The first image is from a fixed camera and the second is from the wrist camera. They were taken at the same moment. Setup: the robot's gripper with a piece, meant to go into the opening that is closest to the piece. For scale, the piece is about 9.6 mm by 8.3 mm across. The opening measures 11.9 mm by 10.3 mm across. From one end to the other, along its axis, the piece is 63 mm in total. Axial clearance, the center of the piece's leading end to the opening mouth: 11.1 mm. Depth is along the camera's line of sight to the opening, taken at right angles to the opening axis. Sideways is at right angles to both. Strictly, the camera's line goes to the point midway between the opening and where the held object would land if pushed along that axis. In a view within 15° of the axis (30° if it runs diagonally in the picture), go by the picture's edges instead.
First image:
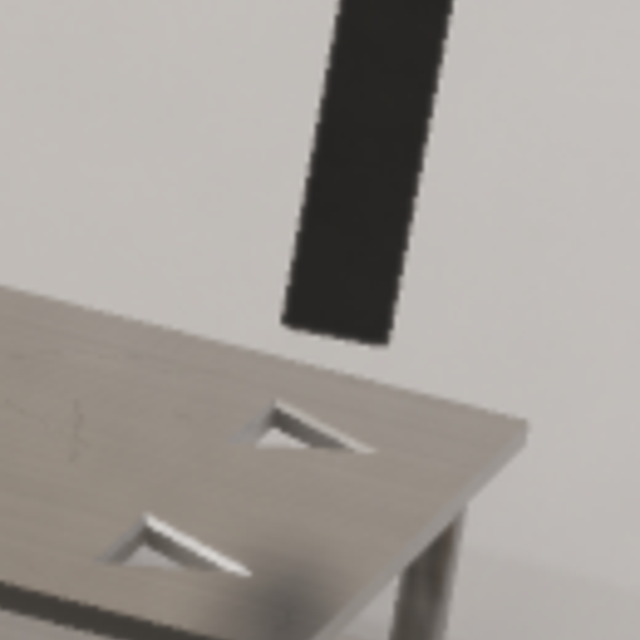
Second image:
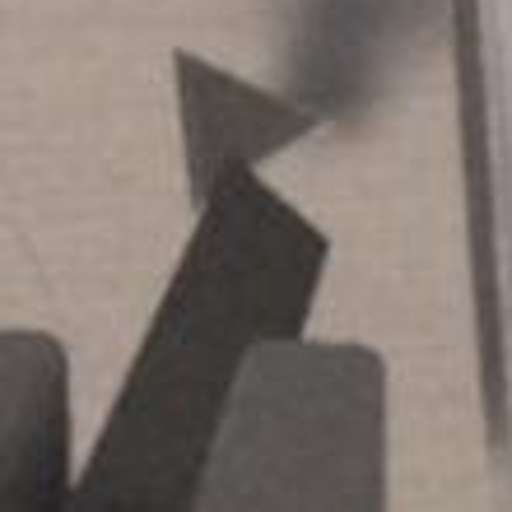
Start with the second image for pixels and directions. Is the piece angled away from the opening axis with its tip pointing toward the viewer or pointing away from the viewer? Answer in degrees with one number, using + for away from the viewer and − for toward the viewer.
1

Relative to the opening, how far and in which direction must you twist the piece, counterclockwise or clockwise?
Twist it 17° counterclockwise.

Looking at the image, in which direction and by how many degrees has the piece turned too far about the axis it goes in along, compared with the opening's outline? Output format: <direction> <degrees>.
clockwise 17

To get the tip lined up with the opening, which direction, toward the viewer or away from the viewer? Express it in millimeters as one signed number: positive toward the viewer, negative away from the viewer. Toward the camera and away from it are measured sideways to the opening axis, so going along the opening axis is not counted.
1.1

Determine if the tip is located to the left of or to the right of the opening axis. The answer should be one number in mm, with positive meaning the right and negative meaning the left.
4.3

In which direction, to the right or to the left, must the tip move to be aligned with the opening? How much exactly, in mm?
Left, 4.3 mm

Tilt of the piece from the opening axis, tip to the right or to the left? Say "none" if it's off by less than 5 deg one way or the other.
none

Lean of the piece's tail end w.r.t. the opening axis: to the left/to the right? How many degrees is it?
Right, 1 deg
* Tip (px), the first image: [336, 330]
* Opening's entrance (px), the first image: [293, 430]
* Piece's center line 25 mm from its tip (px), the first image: [386, 58]
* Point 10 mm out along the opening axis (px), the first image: [310, 323]
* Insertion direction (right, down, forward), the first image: [-0.17, 0.93, 0.31]
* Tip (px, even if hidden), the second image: [256, 219]
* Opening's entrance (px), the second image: [234, 128]
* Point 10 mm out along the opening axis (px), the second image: [209, 175]
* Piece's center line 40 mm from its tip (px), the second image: [148, 489]
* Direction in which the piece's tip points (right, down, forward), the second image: [0.02, -0.29, 0.96]
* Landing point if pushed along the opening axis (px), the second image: [280, 165]
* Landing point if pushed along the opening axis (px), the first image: [316, 449]

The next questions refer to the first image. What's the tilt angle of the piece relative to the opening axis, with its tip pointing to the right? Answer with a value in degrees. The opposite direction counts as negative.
-1
